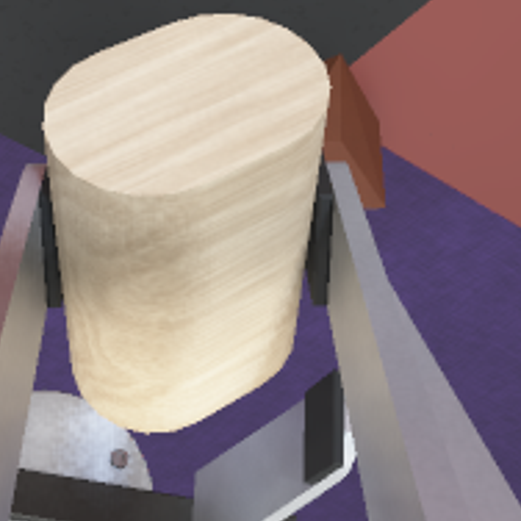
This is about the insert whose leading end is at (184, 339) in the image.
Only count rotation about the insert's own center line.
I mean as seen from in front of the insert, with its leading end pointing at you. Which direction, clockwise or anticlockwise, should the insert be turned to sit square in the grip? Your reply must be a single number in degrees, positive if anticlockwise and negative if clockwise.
32

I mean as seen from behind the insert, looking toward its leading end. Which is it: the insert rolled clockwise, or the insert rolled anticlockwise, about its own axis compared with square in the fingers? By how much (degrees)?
Anticlockwise, 32°
